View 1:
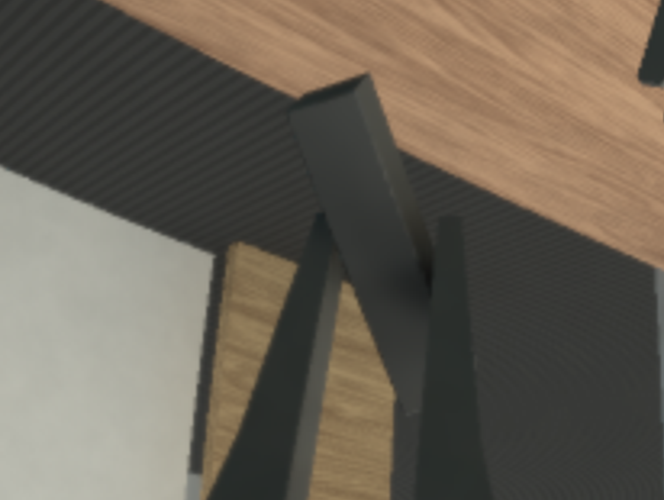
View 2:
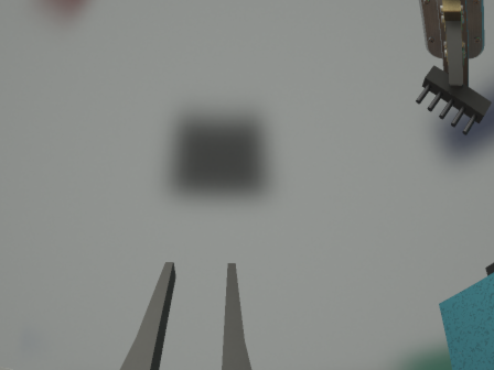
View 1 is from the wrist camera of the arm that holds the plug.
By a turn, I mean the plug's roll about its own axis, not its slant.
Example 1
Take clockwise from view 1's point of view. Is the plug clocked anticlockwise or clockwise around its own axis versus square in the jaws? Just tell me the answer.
Anticlockwise

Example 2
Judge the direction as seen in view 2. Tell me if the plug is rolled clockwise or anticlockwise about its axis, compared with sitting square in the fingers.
Clockwise

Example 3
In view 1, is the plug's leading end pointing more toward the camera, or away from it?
Away

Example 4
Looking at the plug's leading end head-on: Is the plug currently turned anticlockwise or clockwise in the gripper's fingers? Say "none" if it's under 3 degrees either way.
Clockwise
